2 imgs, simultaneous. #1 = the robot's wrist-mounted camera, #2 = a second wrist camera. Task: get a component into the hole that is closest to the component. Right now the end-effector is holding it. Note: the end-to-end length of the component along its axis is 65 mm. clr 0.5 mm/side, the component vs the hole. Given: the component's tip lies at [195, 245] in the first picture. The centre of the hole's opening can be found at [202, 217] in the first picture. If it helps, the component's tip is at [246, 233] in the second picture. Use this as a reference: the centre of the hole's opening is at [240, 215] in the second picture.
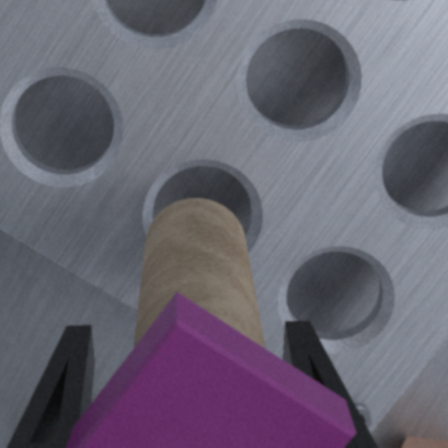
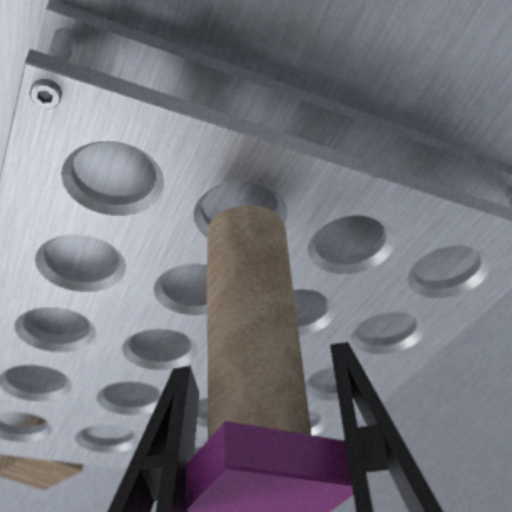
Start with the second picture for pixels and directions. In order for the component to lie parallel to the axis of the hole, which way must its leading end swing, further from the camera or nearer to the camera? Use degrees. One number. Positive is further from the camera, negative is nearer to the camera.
-0.1
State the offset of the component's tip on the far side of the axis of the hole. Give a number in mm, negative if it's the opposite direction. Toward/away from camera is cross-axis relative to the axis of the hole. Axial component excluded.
-3
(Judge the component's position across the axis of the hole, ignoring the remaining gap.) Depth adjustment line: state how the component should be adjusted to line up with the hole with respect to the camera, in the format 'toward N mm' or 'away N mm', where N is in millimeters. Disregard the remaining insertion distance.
away 3 mm
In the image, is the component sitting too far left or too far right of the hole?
Right
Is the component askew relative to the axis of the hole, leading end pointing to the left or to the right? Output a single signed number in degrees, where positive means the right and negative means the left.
-0.2
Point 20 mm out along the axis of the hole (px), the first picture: [205, 256]
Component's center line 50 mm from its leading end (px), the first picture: [200, 390]
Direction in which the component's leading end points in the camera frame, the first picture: [-0.01, -0.25, 0.97]
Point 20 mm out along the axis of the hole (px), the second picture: [243, 275]
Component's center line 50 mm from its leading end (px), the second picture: [258, 426]
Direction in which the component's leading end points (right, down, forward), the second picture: [-0.07, -0.70, 0.71]
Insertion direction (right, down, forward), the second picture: [-0.06, -0.70, 0.71]
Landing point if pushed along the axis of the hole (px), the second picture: [245, 207]
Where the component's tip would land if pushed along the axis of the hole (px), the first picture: [194, 228]
